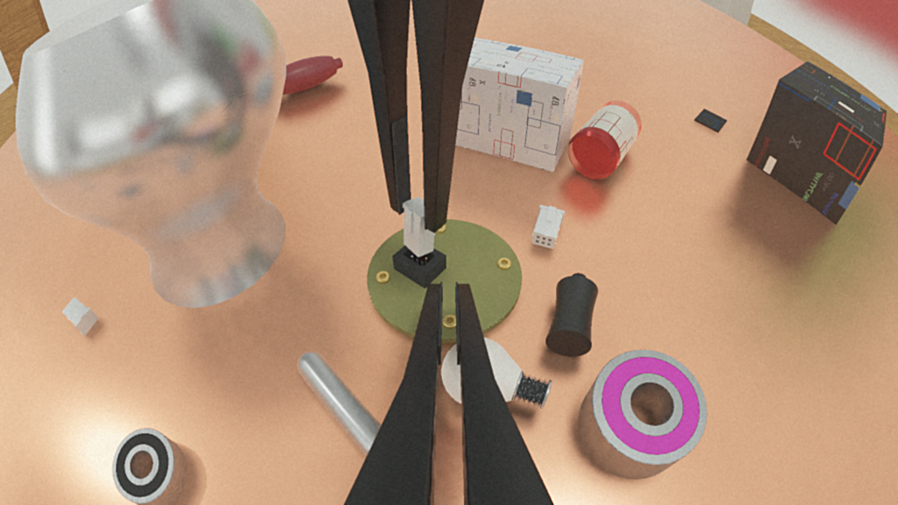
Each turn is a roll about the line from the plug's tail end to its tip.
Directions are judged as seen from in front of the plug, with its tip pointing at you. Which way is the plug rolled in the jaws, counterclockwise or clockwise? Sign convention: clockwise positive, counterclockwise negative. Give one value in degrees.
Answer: -13.9
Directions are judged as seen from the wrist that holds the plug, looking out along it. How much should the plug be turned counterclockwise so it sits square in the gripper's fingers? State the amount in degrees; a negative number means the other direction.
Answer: 13.9
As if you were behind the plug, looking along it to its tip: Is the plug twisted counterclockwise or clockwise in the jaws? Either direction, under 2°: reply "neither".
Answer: Clockwise
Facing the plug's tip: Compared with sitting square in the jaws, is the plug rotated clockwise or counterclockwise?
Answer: Counterclockwise
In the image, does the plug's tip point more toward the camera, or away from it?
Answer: Away
